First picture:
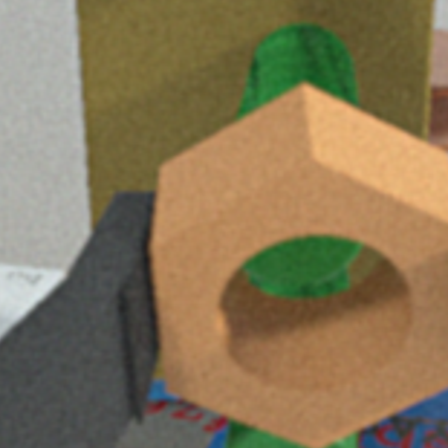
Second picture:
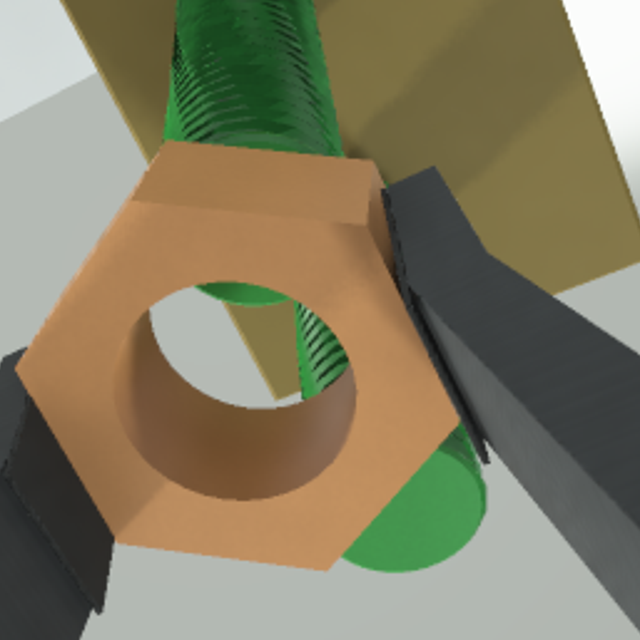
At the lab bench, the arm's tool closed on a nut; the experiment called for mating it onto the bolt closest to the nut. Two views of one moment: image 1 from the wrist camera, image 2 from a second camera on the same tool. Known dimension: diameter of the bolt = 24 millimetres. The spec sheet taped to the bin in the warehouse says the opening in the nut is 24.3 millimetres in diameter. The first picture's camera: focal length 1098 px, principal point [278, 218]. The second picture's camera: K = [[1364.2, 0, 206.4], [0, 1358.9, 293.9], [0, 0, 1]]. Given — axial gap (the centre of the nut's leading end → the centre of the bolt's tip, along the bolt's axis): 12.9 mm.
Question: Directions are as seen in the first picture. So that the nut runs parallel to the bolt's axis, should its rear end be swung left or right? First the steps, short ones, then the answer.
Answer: Leading end at [305, 228]
20 mm back along its center line: [315, 314]
If it were straight, that would be at [303, 293]
The difference has a component of 12.5 px right
At about 8.12 px/mm, that's 12.5 / 8.12 = 1.5 mm
Its rear end leans asin(1.5 / 20) = 4° that way, so its leading end points left
Answer: Left

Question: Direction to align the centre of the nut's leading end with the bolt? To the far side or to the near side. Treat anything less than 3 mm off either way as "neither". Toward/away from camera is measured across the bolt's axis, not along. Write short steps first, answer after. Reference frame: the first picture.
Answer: The first picture: leading end at [305, 228], bolt at [293, 220]
The second picture: leading end at [255, 312], bolt at [254, 225]
Let g be the gap along the axis, d the offset away from the first picture's camera, and s the offset to the right in the first picture
s ≈ 1.9 mm
In the first picture it looks 1.1 mm out along the axis: 0.39 g + 0.92 d - 0.01 s = 1.1
In the second picture it looks 9.8 mm out along the axis: 0.45 g - 0.84 d + 0.31 s = 9.8
Solving: g = 12.7 mm, d = -4.2 mm
Answer: Far side

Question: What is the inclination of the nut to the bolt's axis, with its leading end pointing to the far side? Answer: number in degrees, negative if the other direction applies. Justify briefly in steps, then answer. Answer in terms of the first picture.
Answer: Leading end at [305, 228]
20 mm back along its center line: [315, 314]
If it were straight, that would be at [303, 293]
The difference has a component of 22.4 px to the far side
At about 7.25 px/mm, that's 22.4 / 7.25 = 3.1 mm
Its rear end leans asin(3.1 / 20) = 9° that way, so its leading end points to the near side
Answer: -9

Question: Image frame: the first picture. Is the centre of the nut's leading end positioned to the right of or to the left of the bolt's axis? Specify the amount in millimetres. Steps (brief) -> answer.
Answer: Leading end at [305, 228], bolt at [293, 220]
Gap along the axis ≈ 12.9 mm
Pushed straight on, it lands at [306, 195]
Its miss has a component of 12.5 px right
Scale that way ≈ 6.63 px/mm
Offset = 12.5 / 6.63 = 1.9 mm
Answer: 1.9 mm right
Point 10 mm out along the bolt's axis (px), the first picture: [291, 247]
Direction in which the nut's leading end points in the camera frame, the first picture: [-0.04, -0.52, 0.85]
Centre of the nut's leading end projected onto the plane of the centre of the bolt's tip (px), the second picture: [253, 259]
